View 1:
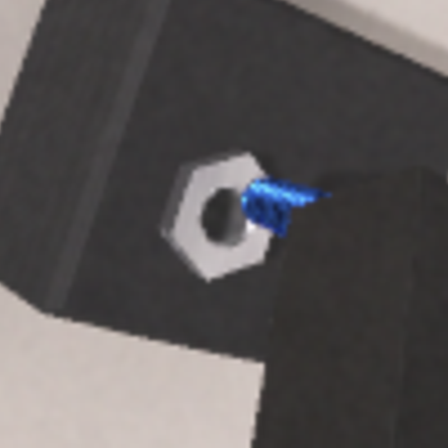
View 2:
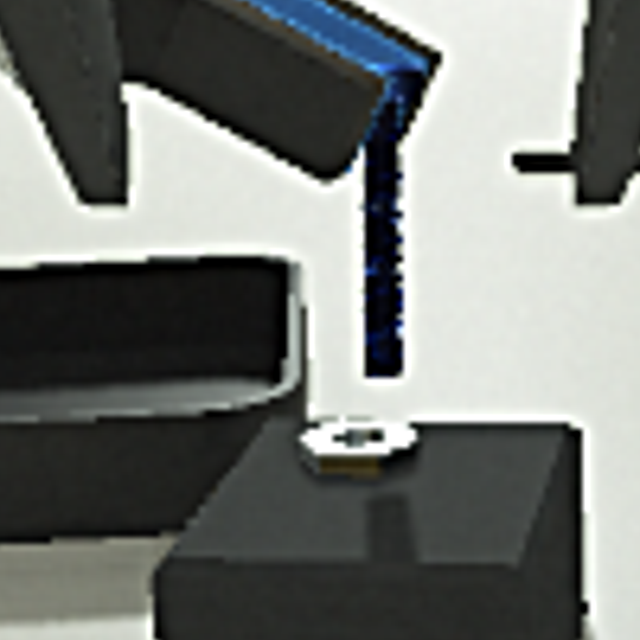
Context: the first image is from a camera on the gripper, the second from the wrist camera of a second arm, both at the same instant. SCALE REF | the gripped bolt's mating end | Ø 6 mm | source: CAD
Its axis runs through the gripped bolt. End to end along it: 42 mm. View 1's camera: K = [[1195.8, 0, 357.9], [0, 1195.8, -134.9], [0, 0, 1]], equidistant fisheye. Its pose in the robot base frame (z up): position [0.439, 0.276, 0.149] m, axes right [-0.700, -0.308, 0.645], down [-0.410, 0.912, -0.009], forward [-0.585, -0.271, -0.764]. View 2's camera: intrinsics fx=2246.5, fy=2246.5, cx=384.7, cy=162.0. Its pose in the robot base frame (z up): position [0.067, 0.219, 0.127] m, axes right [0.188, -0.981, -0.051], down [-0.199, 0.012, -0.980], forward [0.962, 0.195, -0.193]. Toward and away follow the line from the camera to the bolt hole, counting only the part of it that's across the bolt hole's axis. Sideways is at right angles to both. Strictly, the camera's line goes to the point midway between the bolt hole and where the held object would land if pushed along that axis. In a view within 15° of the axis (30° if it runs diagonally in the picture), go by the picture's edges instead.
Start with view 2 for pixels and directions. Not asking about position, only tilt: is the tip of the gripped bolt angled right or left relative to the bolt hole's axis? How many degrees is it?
2.5° left
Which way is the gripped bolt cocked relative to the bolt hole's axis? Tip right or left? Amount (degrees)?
2.5° left
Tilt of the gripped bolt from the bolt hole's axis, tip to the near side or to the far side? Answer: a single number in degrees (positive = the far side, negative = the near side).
-5.7
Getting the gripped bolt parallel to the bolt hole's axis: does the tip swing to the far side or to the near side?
Far side
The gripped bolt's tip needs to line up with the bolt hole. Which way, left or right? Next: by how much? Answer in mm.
3.7 mm left
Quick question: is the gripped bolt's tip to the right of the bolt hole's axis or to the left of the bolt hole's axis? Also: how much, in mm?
3.7 mm right
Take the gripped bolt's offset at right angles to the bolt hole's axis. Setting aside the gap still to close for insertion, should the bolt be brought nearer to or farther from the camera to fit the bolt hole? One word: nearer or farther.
nearer
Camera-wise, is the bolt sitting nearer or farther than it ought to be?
farther
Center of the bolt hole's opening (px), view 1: (228, 216)
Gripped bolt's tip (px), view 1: (262, 200)
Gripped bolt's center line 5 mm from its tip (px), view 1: (284, 208)
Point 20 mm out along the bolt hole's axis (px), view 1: (332, 257)
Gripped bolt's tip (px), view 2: (383, 374)
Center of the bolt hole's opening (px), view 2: (359, 437)
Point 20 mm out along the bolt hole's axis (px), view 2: (351, 294)
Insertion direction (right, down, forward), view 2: [0.05, 0.98, 0.19]
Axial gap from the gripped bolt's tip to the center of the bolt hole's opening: 8.2 mm
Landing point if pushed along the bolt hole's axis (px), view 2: (386, 432)
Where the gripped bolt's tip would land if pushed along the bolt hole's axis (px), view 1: (222, 186)
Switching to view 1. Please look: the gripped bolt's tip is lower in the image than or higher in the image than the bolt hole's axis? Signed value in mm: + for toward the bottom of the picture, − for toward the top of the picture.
-3.2
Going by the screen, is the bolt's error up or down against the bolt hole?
The error is up on the screen.
